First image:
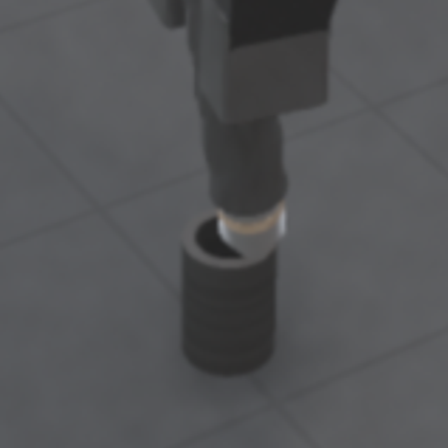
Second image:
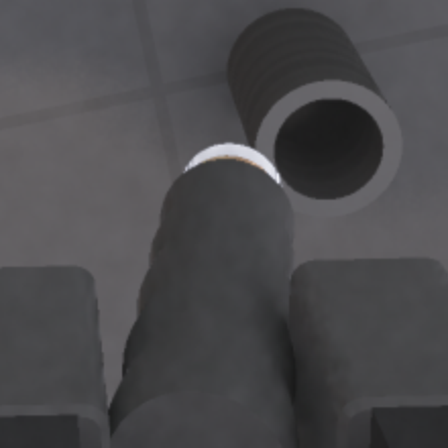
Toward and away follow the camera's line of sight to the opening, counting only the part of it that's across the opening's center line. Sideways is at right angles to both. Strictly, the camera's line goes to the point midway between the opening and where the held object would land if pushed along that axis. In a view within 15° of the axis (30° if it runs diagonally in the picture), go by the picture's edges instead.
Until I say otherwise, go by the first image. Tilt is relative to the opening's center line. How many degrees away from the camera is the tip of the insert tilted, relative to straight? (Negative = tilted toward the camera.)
12°
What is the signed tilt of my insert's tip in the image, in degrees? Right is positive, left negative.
5°
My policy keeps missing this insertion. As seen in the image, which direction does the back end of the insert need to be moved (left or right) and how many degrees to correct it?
Right, 5 degrees
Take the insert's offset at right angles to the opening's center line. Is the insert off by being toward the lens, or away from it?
Toward the lens, 9 mm.
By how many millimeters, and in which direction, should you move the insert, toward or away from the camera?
9 mm away from the camera
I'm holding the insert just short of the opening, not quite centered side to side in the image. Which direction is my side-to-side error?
Rightward.
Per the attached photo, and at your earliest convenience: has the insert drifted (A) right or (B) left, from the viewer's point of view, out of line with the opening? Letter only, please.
A
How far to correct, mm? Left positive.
4 mm
